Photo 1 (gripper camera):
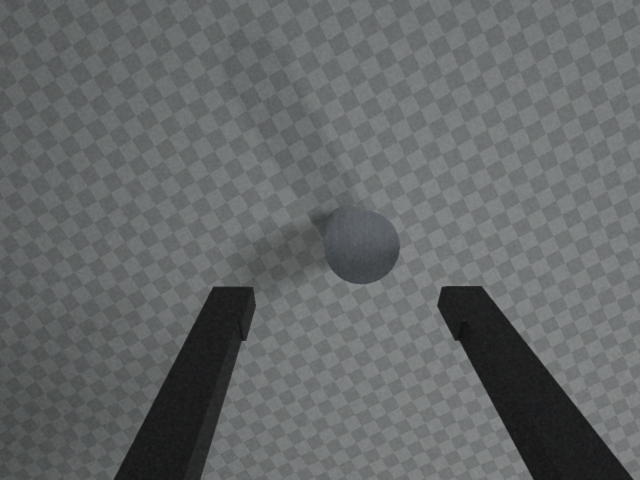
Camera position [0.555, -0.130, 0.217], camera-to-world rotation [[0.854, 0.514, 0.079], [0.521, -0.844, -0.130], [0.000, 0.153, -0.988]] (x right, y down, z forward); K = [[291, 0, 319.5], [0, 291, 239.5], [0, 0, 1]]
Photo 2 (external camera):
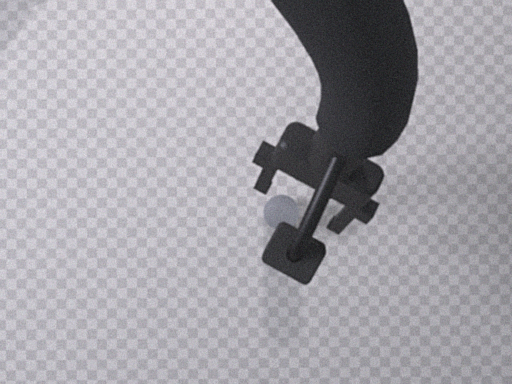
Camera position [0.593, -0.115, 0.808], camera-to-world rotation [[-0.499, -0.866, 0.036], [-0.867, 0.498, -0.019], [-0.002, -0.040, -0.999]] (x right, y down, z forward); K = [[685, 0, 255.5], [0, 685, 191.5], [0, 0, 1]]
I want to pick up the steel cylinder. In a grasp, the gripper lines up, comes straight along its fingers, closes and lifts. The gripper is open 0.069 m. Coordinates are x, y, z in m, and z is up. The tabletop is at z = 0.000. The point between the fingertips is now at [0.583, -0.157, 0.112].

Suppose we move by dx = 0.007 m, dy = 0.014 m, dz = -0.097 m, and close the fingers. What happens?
It's held firmly, and lifts cleanly.

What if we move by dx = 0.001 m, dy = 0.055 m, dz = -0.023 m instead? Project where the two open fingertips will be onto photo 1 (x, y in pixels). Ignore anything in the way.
[330, 174] and [492, 173]

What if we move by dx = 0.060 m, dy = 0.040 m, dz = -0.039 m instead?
[414, 263] and [550, 263]

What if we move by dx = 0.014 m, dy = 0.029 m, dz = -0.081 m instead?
[323, 225] and [431, 225]

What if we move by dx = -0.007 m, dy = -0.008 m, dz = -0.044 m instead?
[253, 273] and [385, 273]

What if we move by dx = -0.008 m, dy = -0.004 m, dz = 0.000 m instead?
[231, 294] and [415, 294]

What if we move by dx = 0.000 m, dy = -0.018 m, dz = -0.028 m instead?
[249, 306] and [393, 306]

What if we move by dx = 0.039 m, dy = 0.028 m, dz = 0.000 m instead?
[382, 285] and [567, 285]
